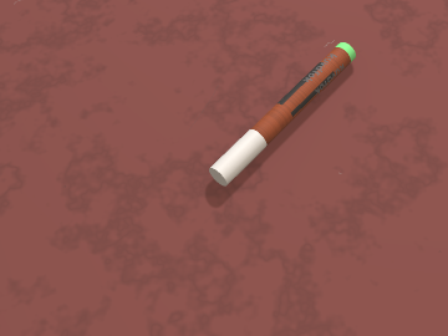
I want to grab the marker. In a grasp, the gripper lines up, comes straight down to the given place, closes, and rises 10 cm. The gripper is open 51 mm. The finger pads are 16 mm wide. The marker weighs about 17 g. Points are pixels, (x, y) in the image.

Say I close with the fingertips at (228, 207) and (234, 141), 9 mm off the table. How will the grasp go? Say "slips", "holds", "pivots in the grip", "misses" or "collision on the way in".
collision on the way in
